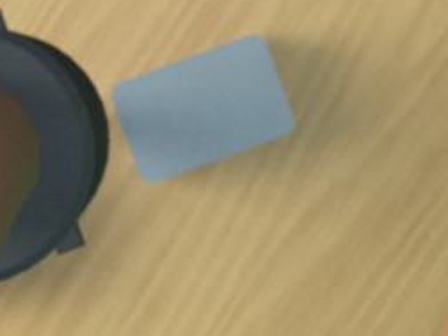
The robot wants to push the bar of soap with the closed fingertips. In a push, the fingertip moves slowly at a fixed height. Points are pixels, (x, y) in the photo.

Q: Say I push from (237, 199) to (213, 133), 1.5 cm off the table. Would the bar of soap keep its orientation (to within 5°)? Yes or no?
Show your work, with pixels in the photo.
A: In the photo, it goes mostly up.
The center of mass is at (201, 107).
The push's line passes through the center of mass.
Pushing up, through the center of mass, slides it with almost no turn.
Answer: Yes
